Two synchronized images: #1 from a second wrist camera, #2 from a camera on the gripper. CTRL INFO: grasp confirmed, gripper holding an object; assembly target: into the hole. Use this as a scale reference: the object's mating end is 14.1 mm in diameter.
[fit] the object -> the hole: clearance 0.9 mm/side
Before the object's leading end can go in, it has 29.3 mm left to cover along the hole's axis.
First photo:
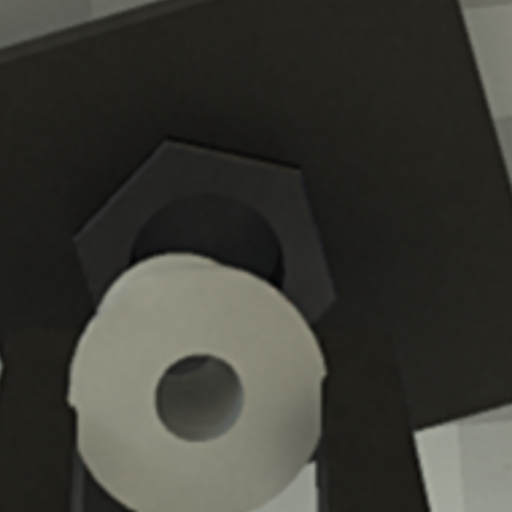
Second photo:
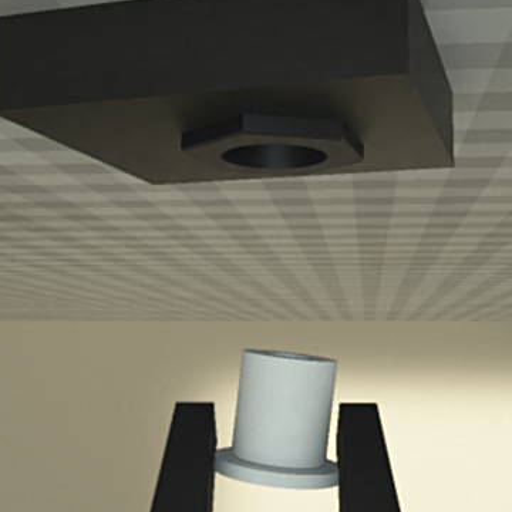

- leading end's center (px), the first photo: [177, 337]
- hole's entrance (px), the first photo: [206, 269]
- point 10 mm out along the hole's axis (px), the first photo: [206, 300]
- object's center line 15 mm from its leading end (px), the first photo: [196, 389]
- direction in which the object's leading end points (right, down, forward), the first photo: [-0.12, -0.07, 0.99]
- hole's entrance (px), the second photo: [274, 157]
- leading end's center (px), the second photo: [290, 355]
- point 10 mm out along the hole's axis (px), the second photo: [274, 223]
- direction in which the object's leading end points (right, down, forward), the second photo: [0.12, -0.99, 0.06]
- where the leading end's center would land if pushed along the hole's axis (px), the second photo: [291, 161]
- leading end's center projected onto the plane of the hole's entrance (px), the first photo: [182, 241]

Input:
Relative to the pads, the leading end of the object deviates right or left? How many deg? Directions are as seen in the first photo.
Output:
left, 6°

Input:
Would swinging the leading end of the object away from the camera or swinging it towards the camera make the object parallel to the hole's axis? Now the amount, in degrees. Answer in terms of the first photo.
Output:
towards, 4°

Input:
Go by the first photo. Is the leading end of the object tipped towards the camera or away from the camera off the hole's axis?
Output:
away

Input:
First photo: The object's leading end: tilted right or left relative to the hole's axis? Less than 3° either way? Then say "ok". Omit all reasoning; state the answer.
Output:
left

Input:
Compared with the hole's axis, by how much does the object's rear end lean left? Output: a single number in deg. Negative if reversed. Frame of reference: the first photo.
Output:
-6

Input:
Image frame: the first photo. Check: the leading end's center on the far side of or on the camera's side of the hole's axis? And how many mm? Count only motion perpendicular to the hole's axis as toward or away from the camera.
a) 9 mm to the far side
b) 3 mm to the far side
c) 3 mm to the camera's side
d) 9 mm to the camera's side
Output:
c

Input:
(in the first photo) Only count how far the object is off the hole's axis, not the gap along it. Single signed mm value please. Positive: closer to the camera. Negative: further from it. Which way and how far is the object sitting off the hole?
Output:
3

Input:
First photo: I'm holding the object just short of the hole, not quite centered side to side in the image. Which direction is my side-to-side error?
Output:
Leftward.

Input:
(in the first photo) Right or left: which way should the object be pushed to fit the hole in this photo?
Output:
It should be pushed to the right.

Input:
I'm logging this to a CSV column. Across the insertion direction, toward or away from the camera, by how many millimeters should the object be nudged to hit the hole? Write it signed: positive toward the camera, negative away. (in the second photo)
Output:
3

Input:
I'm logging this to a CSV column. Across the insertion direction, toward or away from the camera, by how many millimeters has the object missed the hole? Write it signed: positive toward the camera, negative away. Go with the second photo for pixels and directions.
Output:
-3

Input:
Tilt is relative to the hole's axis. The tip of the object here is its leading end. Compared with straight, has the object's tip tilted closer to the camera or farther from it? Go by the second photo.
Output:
Closer to the camera.

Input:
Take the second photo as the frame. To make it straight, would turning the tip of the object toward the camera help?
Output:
No

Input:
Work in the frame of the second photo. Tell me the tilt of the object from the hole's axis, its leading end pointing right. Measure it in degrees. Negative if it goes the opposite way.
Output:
6

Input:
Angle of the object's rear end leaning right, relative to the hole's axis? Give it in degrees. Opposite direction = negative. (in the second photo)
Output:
-6
